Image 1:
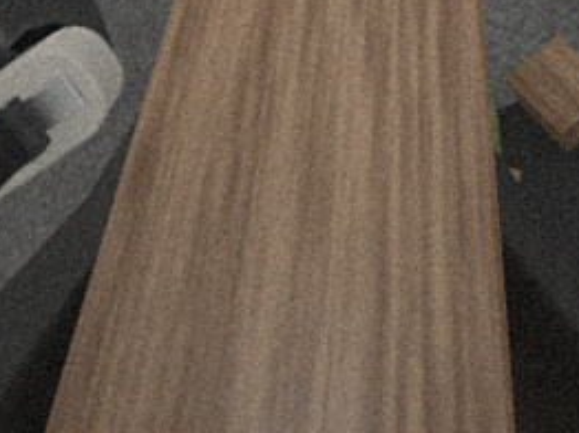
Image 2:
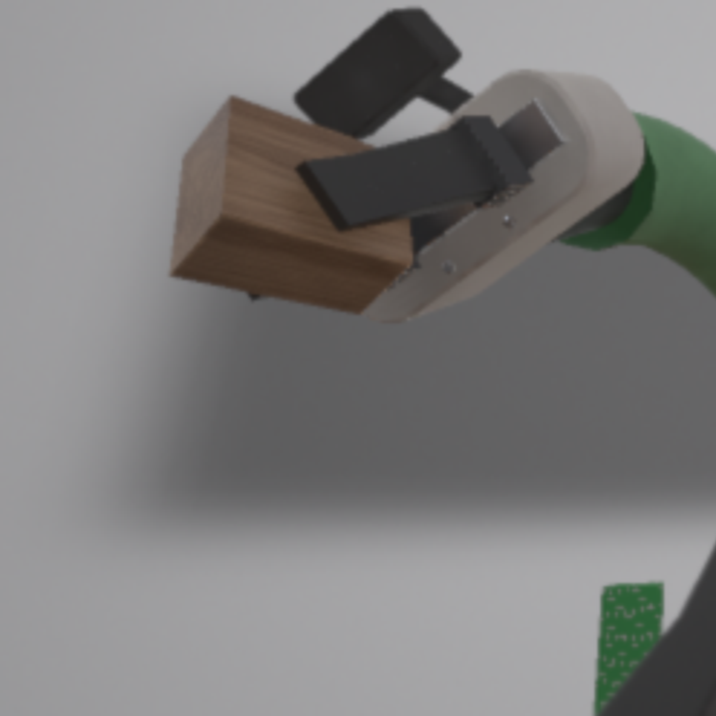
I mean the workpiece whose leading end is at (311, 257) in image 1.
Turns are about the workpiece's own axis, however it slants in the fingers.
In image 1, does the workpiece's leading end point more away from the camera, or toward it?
Away
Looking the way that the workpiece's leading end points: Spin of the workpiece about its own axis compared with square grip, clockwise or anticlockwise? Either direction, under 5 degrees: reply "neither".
Clockwise
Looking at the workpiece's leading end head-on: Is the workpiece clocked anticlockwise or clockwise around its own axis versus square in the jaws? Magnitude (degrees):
Anticlockwise, 8 degrees
